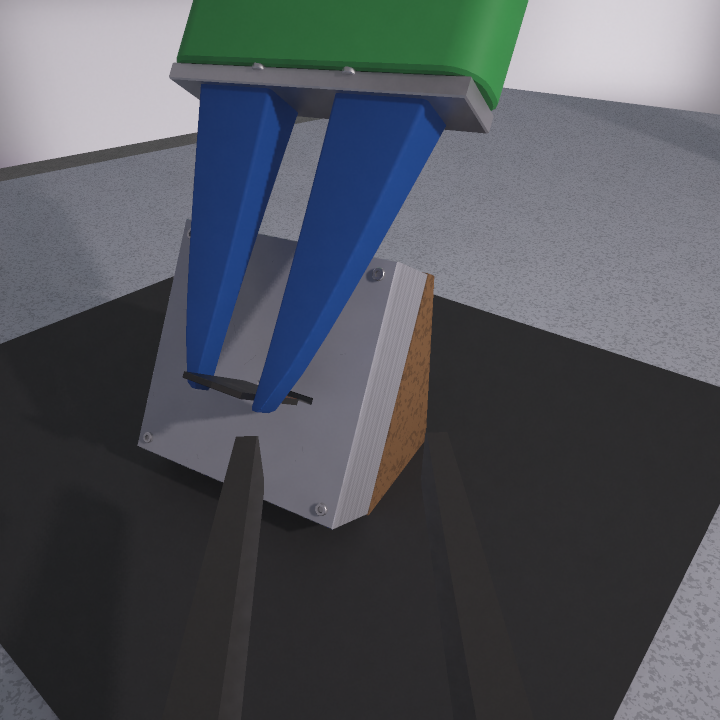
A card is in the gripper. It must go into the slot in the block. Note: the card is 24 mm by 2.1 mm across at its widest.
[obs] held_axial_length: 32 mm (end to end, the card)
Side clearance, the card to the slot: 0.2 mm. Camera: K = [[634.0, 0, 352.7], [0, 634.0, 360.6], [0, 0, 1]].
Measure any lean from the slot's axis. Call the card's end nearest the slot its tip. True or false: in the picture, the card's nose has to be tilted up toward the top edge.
True

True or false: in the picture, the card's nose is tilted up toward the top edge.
False
